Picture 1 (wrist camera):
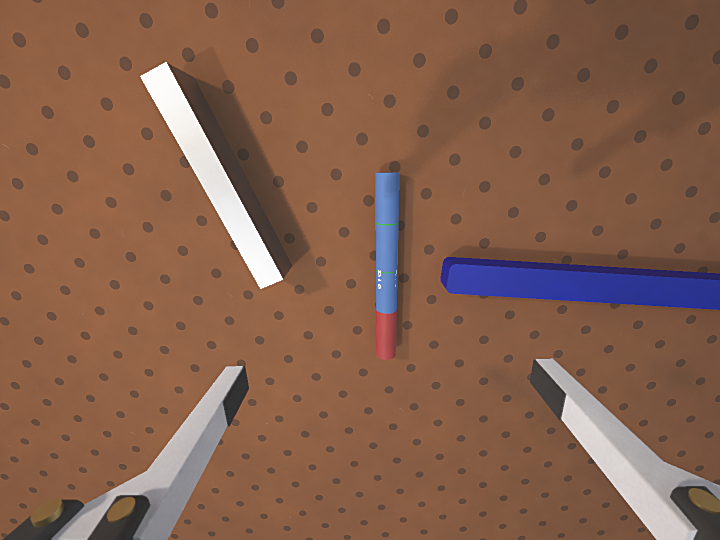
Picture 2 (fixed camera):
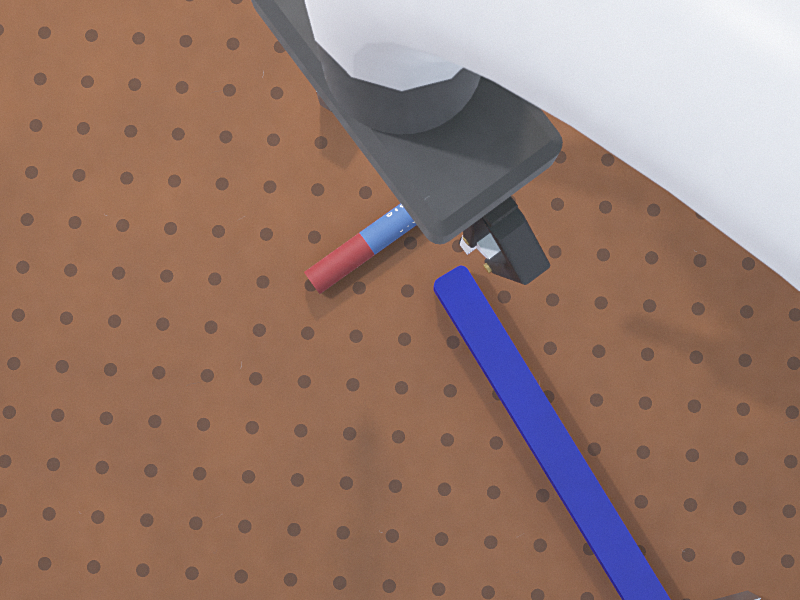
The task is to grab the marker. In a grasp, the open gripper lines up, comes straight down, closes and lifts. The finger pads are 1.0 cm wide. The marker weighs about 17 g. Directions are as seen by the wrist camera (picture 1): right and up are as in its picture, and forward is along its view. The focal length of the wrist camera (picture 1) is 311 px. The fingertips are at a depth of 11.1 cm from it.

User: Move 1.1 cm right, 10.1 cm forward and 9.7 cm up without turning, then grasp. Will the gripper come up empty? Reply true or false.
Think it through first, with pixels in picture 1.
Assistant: Open fingertips: [316, 185] and [465, 179]
Their height above the table: 0.6 cm
Way in: clear.
The fingers overlap it by 1.0 cm from their tips.
Width at the pads: 1.5 cm
Once gripped, the pads press on it head-on.
Weight: about 17 g
Center of mass: [386, 272], 6.4 cm horizontally from the middle of where it's gripped
The pads can hold that.
Answer: false

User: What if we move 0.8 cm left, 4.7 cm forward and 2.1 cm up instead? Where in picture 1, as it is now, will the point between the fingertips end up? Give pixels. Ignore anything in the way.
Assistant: [363, 302]

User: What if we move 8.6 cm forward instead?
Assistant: [375, 328]
